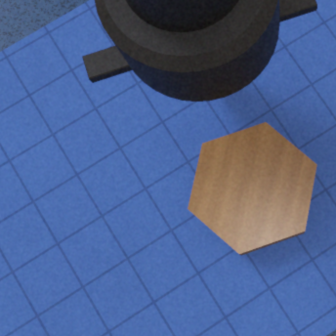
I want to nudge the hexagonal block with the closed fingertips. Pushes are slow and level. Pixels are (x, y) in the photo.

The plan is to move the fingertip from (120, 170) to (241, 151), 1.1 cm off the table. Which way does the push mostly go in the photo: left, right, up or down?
right

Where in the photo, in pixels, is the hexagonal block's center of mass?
(253, 188)

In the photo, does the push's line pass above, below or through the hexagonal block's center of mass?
Above it

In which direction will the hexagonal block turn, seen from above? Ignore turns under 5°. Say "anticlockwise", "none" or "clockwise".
clockwise
